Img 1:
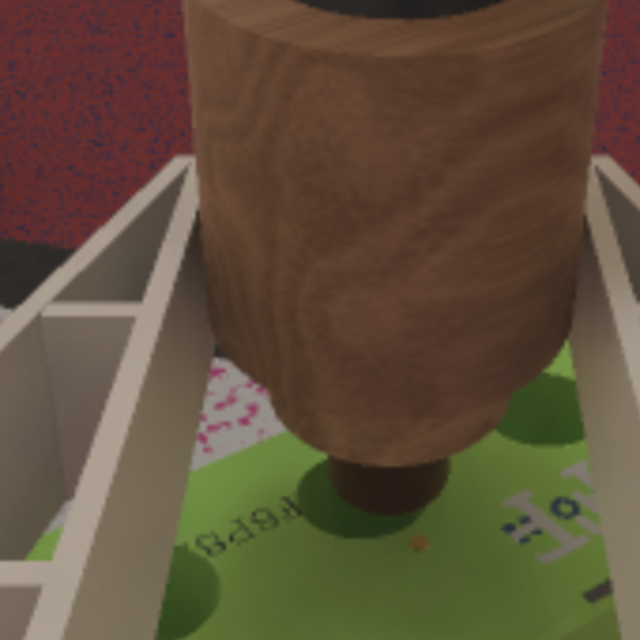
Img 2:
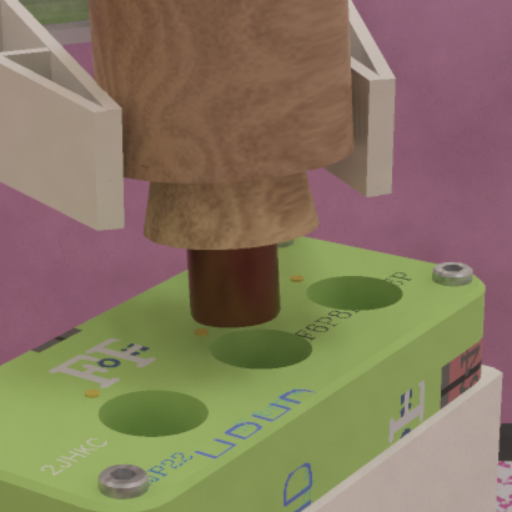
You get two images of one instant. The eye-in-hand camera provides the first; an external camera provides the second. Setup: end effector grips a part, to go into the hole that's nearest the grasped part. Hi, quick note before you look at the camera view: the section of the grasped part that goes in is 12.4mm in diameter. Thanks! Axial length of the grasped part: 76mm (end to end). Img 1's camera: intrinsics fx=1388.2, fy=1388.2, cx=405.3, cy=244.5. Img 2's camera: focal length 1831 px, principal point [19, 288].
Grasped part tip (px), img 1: [388, 473]
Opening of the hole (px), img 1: [362, 493]
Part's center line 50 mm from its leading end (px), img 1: [395, 32]
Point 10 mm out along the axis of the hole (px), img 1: [361, 417]
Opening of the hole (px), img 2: [260, 348]
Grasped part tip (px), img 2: [235, 314]
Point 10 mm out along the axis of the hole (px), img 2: [260, 281]
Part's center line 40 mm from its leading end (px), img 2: [218, 26]
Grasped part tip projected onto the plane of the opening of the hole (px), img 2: [235, 345]
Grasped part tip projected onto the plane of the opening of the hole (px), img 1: [388, 507]
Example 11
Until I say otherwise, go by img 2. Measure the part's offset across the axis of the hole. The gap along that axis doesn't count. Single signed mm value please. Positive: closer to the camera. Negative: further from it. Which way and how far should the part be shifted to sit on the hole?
1.2
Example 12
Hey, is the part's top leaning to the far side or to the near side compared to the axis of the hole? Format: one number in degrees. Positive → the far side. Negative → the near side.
5
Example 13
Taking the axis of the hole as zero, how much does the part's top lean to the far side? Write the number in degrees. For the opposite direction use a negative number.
5
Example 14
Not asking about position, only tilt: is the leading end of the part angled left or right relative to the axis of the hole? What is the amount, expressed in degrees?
Right, 3°
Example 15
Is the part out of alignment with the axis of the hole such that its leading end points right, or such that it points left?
Right
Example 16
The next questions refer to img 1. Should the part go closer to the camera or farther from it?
Farther
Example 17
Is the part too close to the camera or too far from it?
Too close
